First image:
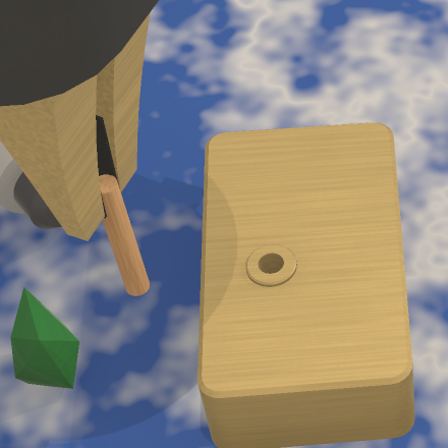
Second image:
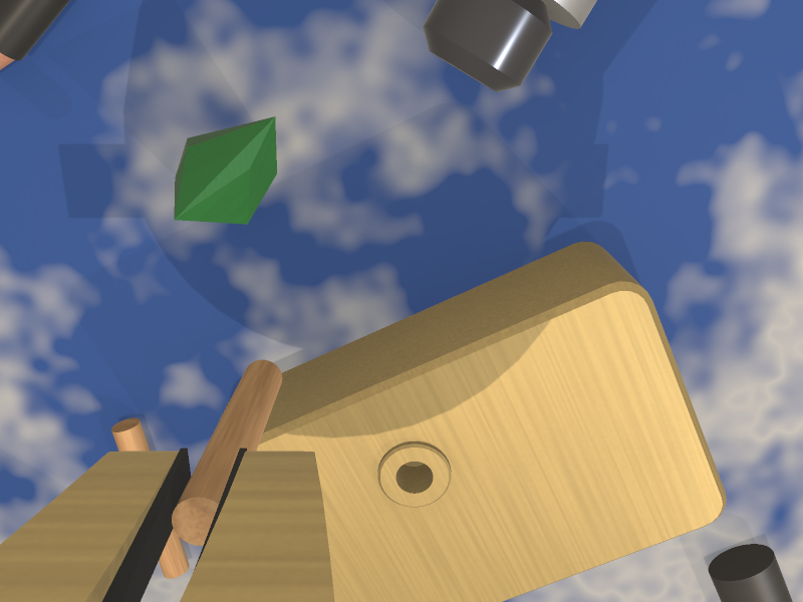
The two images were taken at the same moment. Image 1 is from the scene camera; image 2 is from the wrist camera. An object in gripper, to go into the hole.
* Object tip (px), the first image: (137, 286)
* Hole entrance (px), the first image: (271, 263)
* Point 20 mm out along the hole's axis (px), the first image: (262, 211)
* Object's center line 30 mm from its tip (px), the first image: (109, 201)
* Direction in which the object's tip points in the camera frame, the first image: [0.02, 0.67, 0.74]
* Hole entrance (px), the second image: (414, 477)
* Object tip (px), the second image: (263, 377)
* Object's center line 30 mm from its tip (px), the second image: (213, 490)
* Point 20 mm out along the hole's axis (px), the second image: (417, 558)
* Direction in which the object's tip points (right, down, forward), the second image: [-0.01, -0.29, 0.96]
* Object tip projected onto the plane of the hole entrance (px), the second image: (273, 353)
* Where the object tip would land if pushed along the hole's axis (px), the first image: (144, 308)

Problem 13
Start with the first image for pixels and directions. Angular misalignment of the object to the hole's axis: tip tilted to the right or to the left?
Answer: Right

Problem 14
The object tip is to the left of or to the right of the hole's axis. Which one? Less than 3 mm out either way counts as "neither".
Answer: Left

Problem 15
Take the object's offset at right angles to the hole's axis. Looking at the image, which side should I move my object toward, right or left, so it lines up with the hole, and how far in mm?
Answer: Right, 31.1 mm

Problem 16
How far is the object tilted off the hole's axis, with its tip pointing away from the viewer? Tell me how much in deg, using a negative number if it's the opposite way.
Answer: -2

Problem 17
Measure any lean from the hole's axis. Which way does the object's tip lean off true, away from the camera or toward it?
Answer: Toward

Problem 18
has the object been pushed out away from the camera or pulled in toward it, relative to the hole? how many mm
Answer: pulled in toward the camera, 4.5 mm
